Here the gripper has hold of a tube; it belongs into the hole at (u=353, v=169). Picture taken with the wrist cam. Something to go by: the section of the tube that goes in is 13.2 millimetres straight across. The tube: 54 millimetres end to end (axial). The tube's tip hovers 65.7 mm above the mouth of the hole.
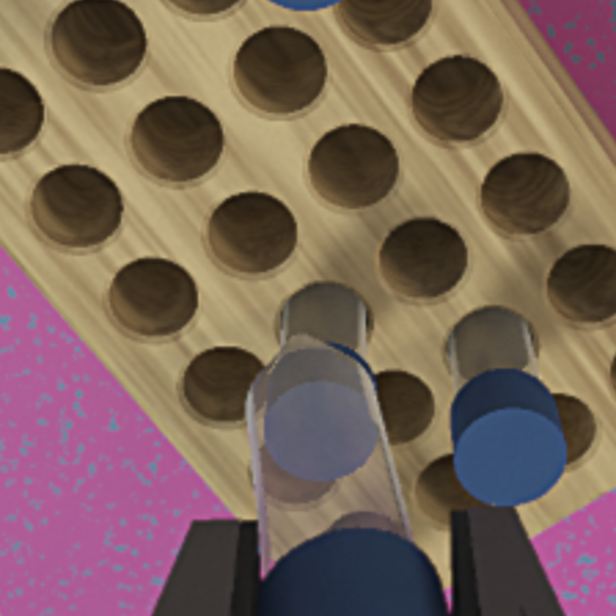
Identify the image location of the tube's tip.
(300, 347)
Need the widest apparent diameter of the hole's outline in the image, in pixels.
91
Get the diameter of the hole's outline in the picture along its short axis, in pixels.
84
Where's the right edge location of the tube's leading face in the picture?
(315, 346)
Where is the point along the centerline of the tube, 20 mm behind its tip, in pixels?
(319, 449)
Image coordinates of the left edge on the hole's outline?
(307, 168)
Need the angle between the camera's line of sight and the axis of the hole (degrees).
23
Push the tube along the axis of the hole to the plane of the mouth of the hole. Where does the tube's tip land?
(312, 129)
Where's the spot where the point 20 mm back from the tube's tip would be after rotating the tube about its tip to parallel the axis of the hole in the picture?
(294, 450)
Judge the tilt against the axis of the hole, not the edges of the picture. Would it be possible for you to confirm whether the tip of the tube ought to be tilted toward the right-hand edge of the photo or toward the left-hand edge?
It ought to be tilted toward the right-hand edge.
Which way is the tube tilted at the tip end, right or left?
Left
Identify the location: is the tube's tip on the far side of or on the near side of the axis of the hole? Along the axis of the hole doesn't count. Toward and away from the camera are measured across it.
Near side
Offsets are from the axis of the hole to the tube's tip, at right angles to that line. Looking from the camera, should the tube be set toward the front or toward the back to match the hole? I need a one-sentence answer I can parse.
It should be set toward the back.
